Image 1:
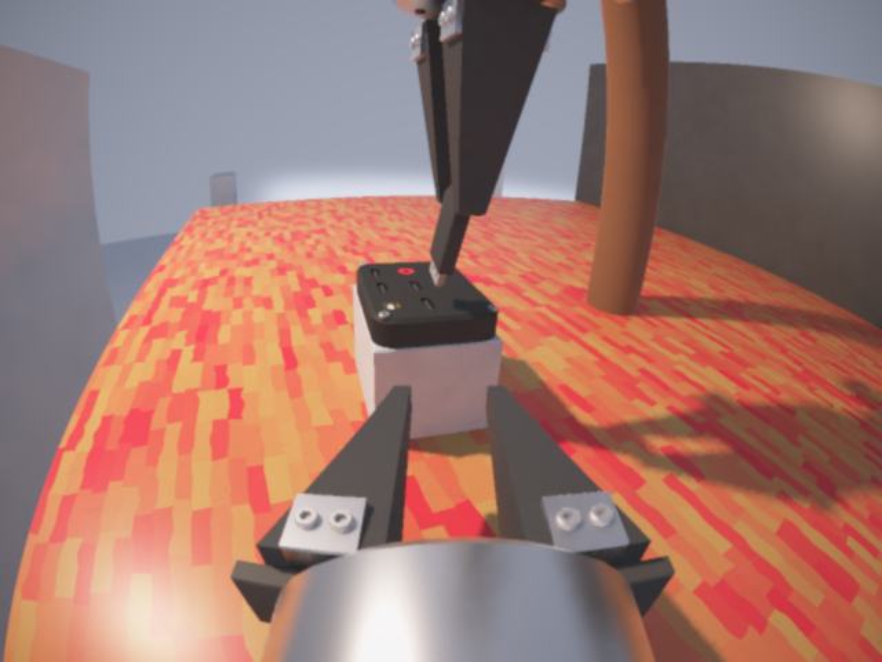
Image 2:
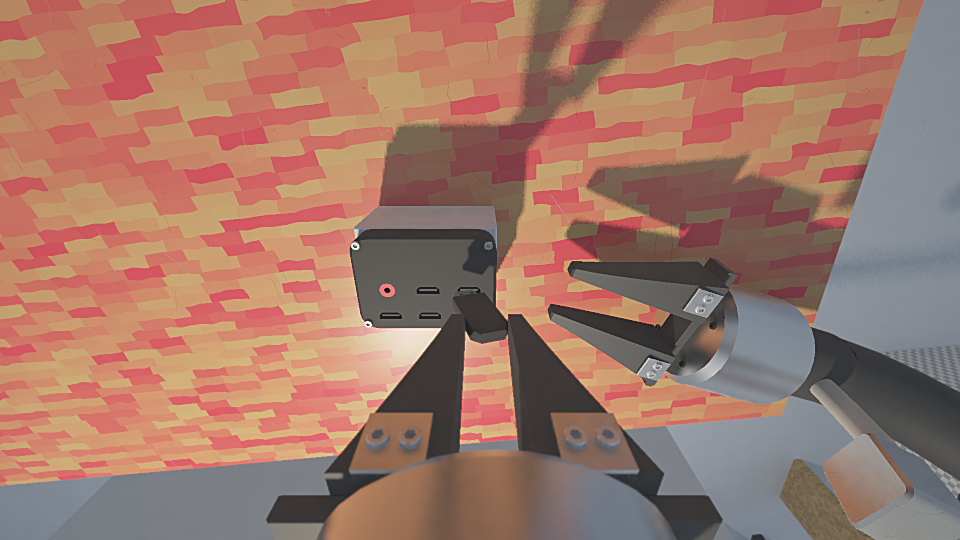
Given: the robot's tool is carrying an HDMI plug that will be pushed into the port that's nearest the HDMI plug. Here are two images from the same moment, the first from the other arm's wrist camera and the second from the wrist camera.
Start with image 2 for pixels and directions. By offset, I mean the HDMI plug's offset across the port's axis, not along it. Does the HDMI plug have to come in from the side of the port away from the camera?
No

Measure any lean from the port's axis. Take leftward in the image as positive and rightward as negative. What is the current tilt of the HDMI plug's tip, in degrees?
18°

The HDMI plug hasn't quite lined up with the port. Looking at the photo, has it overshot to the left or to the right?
It has overshot to the left.

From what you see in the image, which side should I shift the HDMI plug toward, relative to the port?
The right

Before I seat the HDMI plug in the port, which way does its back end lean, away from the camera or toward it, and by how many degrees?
Toward the camera, by 6 degrees.
